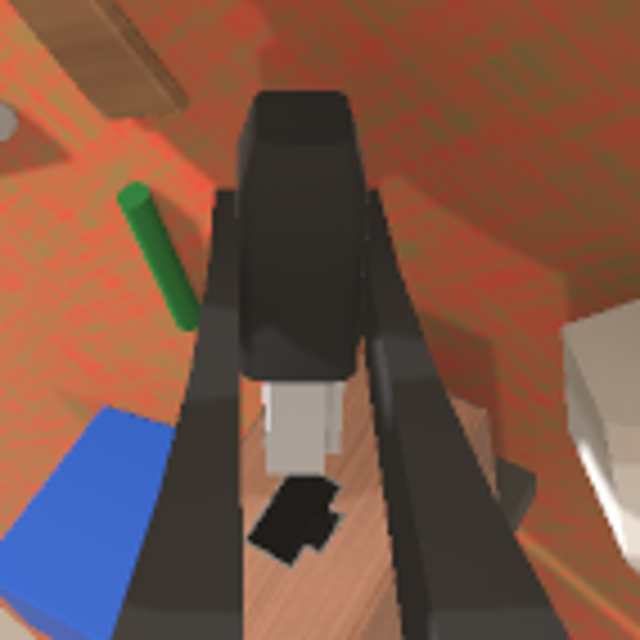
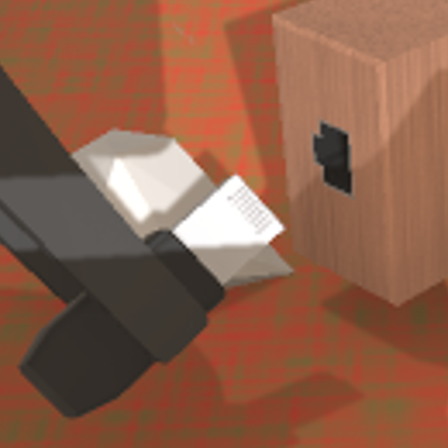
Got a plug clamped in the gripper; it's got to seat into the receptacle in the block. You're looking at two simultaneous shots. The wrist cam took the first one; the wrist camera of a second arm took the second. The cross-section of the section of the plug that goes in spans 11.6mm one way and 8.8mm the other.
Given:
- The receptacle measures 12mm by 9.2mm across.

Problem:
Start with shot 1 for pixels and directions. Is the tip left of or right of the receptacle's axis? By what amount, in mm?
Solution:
2.8 mm right
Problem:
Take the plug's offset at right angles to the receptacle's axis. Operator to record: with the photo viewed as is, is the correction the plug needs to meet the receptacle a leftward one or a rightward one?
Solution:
Leftward
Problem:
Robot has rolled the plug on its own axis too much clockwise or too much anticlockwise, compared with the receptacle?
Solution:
anticlockwise
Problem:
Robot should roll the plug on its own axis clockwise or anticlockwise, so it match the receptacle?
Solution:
clockwise
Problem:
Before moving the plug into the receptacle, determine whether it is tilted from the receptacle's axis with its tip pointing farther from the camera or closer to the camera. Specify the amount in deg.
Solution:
13 degrees closer
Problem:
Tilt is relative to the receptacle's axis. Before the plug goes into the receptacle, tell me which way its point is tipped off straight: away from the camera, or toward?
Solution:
Toward
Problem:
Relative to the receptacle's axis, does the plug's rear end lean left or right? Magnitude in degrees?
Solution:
16 degrees right
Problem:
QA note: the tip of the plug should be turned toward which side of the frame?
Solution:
Right
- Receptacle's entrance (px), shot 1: (293, 513)
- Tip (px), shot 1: (292, 440)
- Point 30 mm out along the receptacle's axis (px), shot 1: (248, 389)
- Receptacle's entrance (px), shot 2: (336, 158)
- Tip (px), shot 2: (254, 203)
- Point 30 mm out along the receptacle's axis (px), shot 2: (192, 226)
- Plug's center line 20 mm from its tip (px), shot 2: (165, 284)
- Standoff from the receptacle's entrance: 16.4 mm
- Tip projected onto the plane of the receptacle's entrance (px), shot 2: (330, 167)
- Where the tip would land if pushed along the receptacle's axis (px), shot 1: (313, 504)
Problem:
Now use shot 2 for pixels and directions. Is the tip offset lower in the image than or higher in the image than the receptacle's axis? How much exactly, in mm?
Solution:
0.9 mm lower
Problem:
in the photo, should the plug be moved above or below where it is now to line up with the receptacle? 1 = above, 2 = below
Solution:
1
